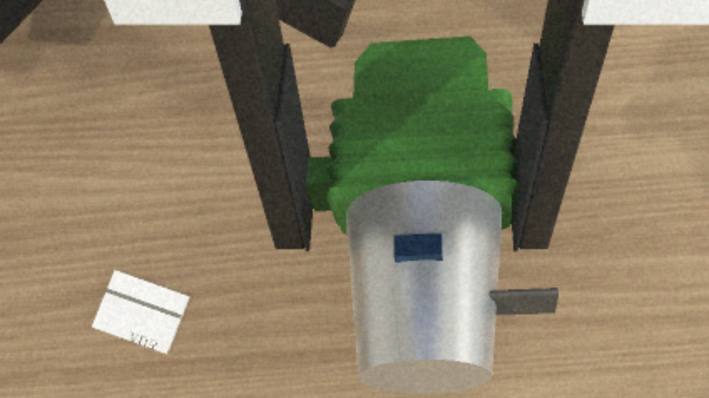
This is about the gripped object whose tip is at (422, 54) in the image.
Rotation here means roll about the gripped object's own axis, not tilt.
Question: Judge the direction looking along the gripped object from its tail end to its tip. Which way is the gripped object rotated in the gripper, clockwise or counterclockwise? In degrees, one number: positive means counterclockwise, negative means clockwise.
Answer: 6
